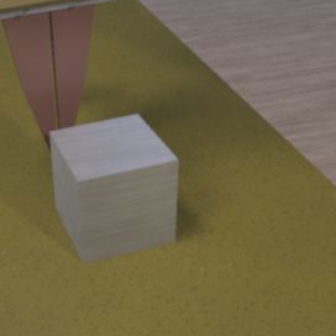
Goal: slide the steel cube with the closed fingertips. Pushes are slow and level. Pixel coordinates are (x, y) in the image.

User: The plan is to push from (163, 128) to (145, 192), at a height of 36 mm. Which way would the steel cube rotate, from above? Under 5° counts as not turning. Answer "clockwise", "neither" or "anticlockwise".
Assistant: clockwise

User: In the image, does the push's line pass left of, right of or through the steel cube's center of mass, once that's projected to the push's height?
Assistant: Right of it

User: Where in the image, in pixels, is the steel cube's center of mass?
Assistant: (111, 185)

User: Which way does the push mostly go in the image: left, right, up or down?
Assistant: down
